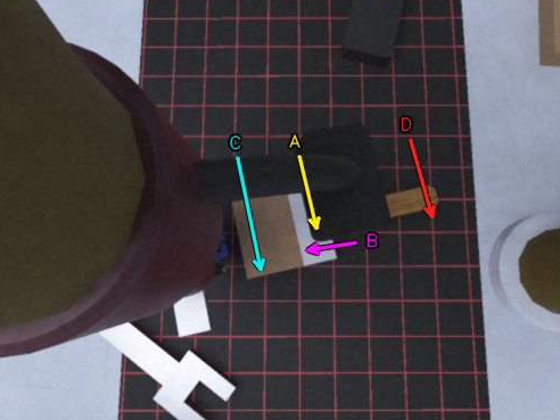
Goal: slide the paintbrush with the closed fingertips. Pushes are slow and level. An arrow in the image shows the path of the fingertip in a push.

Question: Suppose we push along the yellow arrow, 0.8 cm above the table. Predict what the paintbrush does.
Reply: It slides along with almost no turn.
